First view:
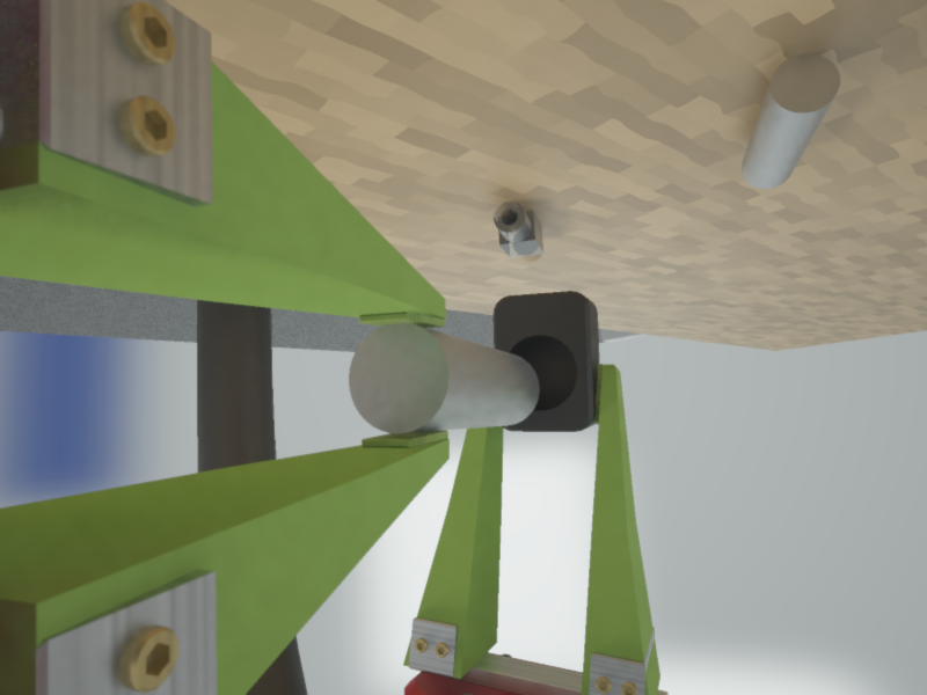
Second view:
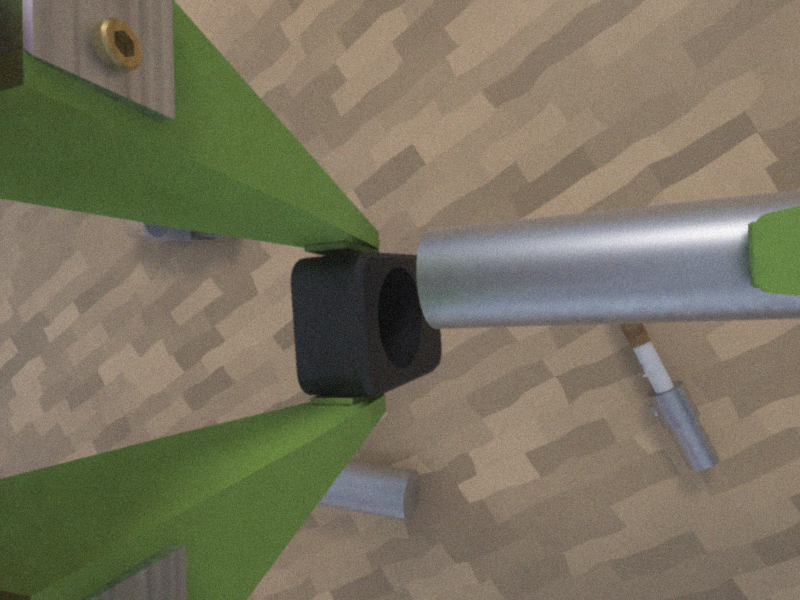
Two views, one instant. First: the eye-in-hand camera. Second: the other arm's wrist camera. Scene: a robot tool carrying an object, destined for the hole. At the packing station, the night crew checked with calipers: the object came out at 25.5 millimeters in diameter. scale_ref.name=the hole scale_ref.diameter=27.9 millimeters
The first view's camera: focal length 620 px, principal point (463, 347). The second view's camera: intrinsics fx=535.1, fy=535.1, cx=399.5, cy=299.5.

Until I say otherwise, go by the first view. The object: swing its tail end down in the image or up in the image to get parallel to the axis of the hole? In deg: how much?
down, 3°
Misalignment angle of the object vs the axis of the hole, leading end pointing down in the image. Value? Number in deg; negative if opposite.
3
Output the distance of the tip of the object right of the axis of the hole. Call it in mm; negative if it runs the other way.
-10
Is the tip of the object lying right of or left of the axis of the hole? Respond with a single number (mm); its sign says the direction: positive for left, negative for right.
10
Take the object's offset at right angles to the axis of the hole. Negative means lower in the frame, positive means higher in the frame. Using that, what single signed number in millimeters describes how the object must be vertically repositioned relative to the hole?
+6 mm
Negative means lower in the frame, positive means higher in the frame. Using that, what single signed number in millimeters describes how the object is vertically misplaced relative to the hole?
-6 mm
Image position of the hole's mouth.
(539, 372)
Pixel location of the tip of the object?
(504, 389)
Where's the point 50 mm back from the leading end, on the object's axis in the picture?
(451, 383)
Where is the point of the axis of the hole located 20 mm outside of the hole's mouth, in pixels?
(525, 372)
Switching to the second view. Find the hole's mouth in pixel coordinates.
(401, 317)
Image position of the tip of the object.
(434, 279)
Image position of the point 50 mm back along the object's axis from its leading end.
(650, 264)
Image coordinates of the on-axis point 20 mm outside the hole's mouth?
(471, 314)
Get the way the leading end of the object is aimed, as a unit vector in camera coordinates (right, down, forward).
[-0.92, 0.05, 0.39]
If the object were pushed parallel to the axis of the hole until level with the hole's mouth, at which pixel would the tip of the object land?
(390, 282)
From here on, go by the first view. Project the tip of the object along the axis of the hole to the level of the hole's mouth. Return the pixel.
(514, 388)
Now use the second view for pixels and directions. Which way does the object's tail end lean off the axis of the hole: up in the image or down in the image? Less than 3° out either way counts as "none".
none
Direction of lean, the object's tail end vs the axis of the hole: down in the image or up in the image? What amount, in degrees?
0°
